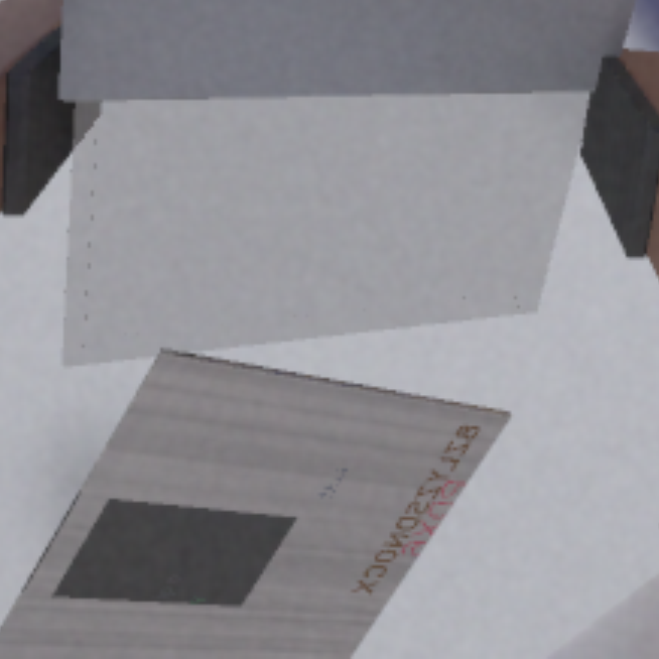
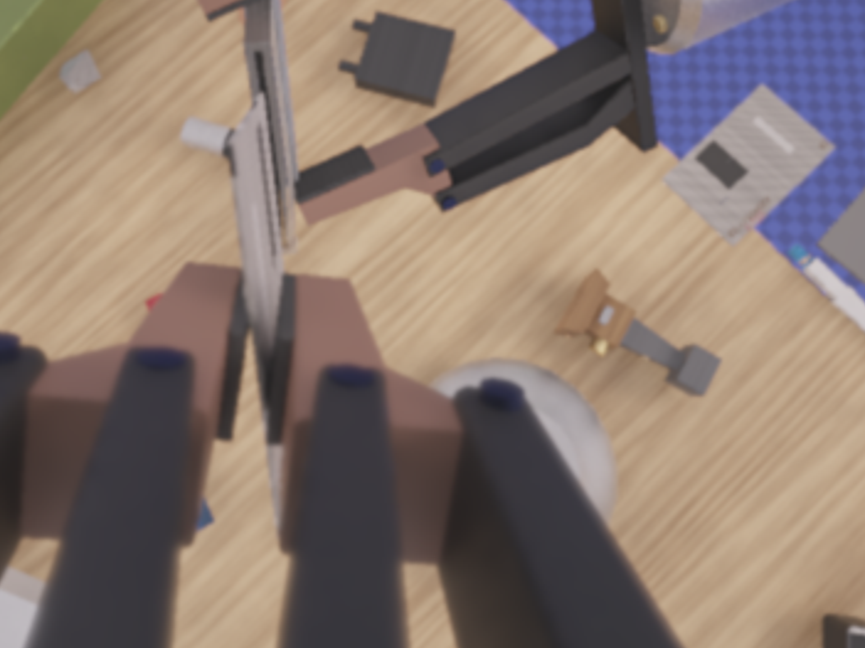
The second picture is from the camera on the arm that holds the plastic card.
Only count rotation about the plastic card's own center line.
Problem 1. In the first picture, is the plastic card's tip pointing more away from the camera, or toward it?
toward
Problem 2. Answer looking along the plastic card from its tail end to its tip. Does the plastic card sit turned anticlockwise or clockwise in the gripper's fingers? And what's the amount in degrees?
anticlockwise, 13°
